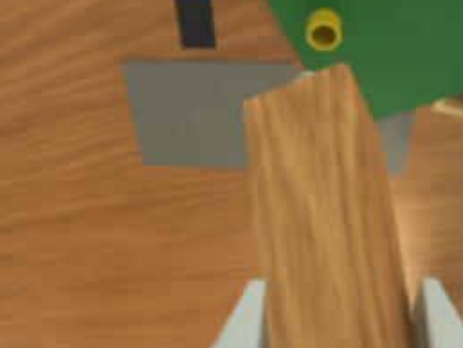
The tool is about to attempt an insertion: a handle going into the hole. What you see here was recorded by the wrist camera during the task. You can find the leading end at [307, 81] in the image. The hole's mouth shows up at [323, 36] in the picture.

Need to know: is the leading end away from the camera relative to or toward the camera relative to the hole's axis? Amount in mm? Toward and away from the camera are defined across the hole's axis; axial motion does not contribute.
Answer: away, 4.5 mm
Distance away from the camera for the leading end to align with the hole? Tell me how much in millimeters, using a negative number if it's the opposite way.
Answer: -4.5
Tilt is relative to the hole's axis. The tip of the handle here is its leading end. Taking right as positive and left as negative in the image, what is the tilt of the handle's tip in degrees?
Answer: -7°
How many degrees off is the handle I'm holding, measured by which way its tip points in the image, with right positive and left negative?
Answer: -7°
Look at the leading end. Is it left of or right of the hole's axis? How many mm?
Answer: left, 4.3 mm
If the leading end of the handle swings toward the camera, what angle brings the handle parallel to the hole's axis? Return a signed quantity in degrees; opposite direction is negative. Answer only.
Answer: 1
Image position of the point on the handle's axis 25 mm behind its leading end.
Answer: [315, 133]
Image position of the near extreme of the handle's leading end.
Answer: [308, 71]
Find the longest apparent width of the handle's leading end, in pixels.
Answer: 25 px
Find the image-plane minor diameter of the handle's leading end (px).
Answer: 21 px
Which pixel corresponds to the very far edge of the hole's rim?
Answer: [323, 47]
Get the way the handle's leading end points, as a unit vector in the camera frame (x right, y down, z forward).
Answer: [-0.09, -0.76, 0.65]
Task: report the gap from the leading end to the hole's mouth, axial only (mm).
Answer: 20.6 mm
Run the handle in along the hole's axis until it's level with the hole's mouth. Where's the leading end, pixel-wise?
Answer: [310, 47]
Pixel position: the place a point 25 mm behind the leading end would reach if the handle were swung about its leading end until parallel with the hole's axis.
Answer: [304, 133]
